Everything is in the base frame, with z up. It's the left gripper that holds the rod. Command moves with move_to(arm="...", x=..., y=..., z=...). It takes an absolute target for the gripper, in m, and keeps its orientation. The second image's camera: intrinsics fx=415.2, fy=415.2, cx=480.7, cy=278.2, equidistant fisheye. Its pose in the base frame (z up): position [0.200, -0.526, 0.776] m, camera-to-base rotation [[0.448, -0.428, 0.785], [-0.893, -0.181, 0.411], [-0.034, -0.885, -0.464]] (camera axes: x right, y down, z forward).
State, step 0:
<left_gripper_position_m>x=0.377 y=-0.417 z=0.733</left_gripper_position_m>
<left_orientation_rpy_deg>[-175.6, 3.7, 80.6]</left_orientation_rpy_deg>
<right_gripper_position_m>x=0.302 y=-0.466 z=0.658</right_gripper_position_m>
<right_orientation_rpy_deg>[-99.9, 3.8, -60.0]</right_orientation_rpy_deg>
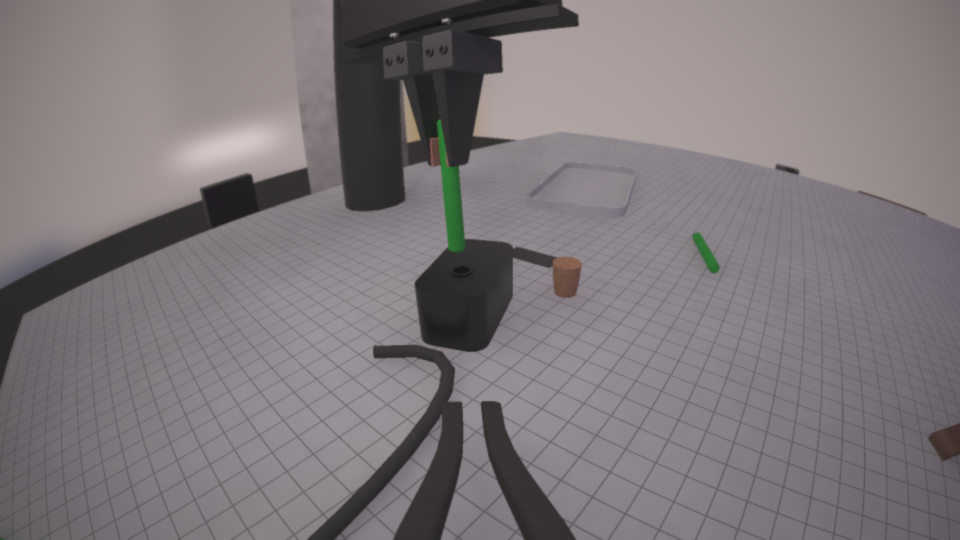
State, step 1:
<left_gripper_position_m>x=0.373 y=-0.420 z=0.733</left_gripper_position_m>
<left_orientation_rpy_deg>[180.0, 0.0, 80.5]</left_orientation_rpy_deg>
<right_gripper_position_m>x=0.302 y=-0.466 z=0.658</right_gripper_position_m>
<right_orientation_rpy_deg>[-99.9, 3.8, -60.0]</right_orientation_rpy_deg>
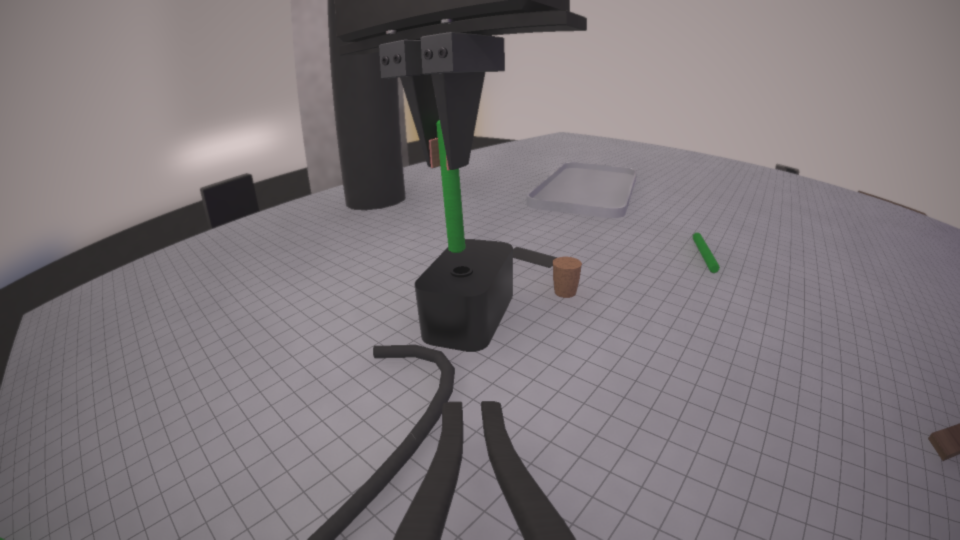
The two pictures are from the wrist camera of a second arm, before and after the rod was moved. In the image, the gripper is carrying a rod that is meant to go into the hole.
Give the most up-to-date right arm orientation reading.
[-99.9, 3.8, -60.0]
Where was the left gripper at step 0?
x=0.377 y=-0.417 z=0.733
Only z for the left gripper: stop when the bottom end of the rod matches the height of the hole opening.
move_to(arm="left", x=0.373, y=-0.420, z=0.720)
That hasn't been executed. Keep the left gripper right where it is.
move_to(arm="left", x=0.373, y=-0.420, z=0.733)
